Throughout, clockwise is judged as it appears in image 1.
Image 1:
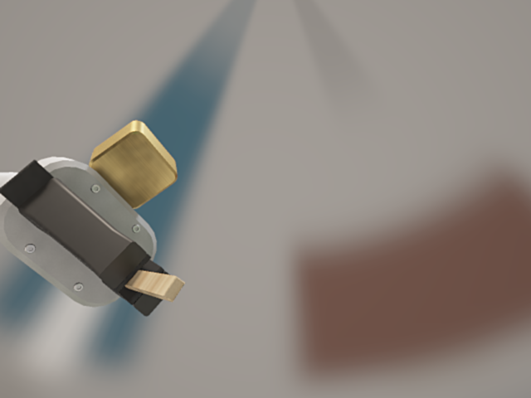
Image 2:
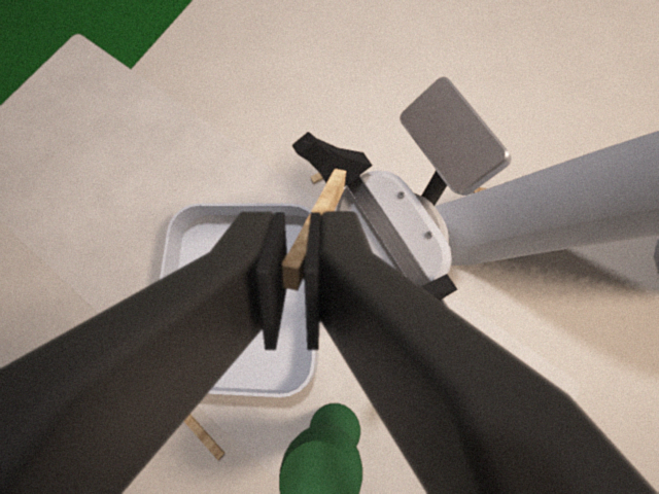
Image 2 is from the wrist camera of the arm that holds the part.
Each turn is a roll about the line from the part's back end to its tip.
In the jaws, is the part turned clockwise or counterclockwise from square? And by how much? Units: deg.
Counterclockwise, 5°
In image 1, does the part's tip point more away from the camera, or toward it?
Toward
